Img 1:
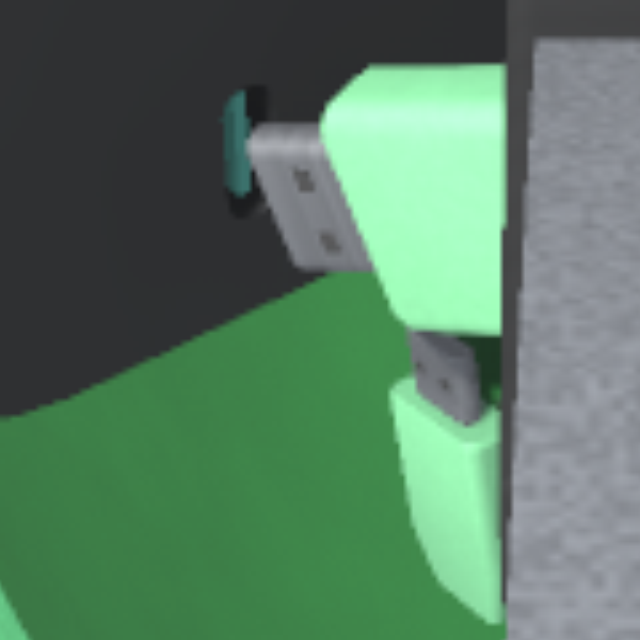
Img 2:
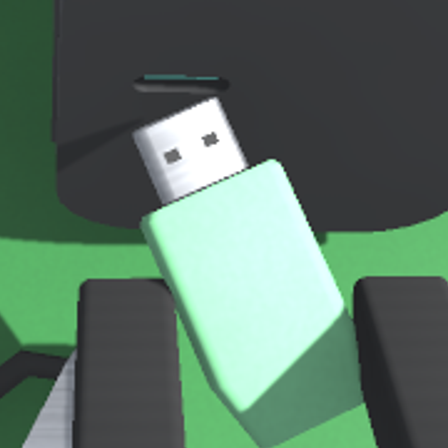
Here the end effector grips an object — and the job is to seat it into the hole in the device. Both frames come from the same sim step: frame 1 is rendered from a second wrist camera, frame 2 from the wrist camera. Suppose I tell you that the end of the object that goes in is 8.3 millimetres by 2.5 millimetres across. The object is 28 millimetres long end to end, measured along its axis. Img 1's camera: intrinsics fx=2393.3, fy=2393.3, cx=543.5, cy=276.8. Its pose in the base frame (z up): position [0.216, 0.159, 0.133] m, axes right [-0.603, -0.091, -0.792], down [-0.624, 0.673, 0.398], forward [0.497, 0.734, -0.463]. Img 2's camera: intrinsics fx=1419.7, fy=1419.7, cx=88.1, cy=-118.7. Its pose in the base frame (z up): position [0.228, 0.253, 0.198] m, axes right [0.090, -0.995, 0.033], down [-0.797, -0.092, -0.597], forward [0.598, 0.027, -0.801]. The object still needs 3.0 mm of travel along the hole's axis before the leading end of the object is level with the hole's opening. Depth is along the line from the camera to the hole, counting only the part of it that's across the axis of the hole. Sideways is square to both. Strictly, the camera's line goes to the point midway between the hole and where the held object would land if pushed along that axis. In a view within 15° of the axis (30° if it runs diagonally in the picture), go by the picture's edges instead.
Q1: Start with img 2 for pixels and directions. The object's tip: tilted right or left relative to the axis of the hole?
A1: left
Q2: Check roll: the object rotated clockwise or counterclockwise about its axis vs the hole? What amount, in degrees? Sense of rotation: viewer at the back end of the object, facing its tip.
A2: counterclockwise, 3°
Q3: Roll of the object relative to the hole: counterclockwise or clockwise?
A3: counterclockwise
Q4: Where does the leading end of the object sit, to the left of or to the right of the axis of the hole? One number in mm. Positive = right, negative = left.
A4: -1
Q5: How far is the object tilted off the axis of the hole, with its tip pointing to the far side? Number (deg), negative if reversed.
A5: -24
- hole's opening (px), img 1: (250, 153)
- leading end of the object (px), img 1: (282, 196)
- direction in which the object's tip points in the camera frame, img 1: [-0.80, -0.04, 0.60]
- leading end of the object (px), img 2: (174, 114)
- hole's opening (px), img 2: (181, 84)
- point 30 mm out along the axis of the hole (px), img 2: (195, 429)
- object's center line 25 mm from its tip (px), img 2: (295, 387)
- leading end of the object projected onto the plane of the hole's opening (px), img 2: (173, 84)
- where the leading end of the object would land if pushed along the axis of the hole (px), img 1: (250, 165)
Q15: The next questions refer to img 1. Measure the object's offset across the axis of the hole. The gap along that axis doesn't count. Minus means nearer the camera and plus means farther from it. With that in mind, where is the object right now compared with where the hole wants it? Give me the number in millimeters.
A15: +1 mm
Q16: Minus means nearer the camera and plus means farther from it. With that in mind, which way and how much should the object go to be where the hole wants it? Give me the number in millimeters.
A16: -1 mm
